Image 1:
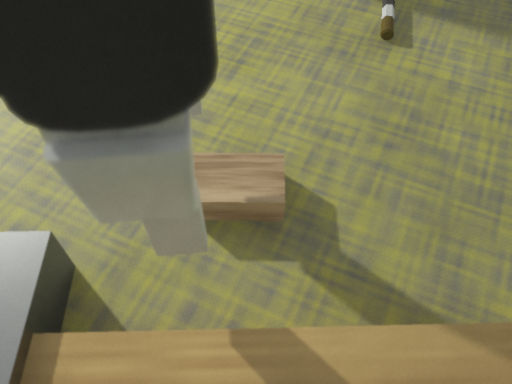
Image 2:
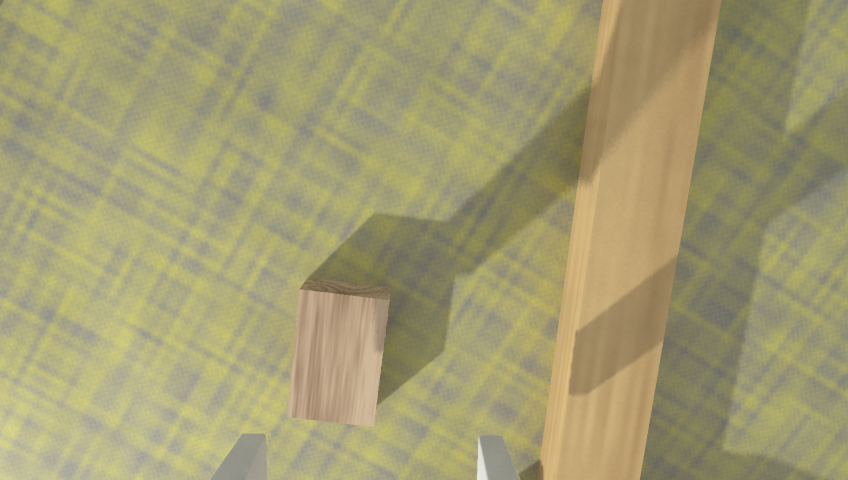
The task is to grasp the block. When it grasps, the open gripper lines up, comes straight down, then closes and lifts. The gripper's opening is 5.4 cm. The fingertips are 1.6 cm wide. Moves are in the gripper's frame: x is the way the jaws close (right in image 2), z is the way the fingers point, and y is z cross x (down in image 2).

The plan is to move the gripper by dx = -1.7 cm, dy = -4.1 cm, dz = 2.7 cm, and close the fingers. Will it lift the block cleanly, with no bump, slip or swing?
Yes
